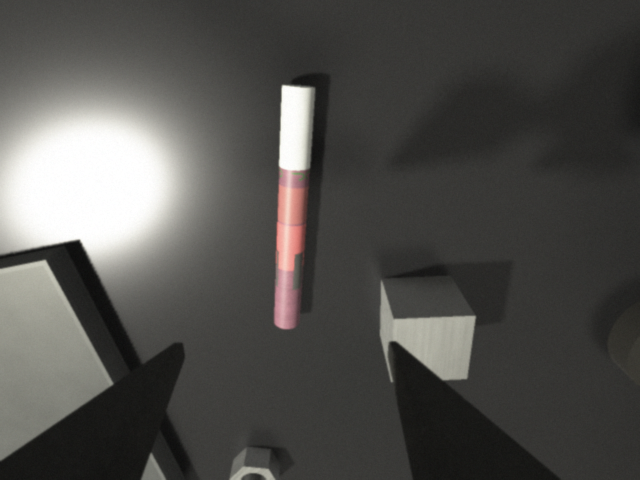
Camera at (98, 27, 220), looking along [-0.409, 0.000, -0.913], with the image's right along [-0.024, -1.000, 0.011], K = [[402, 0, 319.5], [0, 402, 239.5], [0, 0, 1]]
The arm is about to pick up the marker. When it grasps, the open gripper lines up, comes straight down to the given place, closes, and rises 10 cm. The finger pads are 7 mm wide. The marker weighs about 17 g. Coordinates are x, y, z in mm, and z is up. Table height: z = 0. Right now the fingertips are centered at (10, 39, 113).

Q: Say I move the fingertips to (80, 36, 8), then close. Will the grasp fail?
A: No

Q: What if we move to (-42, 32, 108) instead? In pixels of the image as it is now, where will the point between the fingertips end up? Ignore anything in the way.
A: (313, 445)

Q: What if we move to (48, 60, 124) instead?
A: (195, 265)

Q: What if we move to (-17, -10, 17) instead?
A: (384, 274)

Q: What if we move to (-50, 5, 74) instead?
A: (368, 393)

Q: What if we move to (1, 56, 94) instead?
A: (246, 335)

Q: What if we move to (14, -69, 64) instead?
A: (538, 261)

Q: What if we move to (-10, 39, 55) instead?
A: (296, 303)
